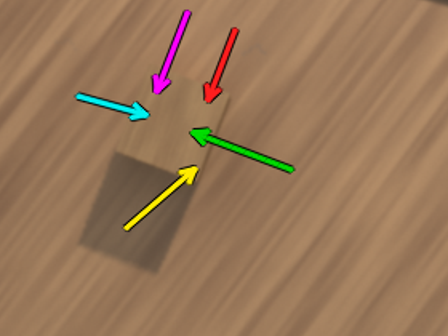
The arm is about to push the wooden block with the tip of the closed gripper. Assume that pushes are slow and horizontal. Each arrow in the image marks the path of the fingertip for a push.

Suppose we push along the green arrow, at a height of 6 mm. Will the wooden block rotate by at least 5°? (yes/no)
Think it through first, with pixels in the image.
The push goes from [291, 169] to [193, 132].
In the image, it goes mostly left.
The center of mass is at [174, 124].
The push's line passes through the center of mass.
Pushing left, through the center of mass, slides it with almost no turn.
Answer: no
